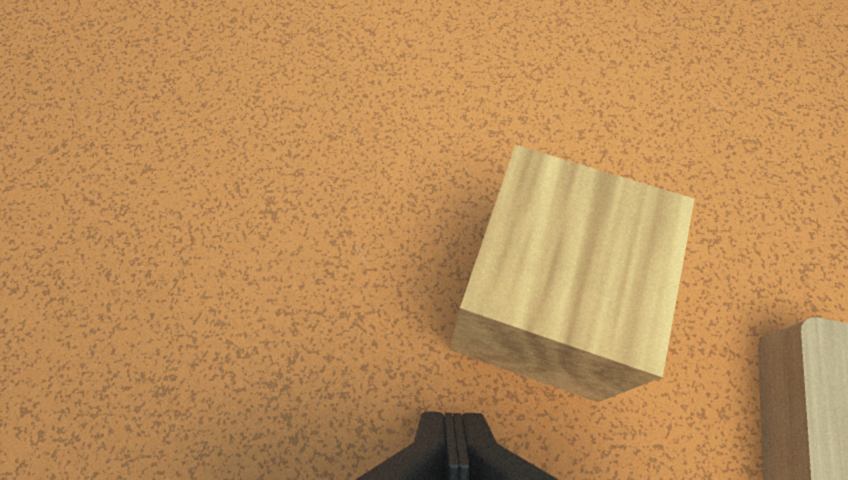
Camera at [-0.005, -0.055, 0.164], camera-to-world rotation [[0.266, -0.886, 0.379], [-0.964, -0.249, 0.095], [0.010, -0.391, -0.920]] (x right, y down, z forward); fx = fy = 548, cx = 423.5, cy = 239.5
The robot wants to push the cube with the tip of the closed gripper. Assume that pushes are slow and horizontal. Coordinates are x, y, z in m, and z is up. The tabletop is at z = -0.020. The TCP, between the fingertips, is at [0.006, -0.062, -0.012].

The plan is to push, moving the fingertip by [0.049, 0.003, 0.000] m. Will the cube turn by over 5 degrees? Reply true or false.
true

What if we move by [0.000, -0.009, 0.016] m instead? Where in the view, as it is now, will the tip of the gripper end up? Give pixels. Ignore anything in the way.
[486, 449]

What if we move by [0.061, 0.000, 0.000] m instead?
[495, 261]
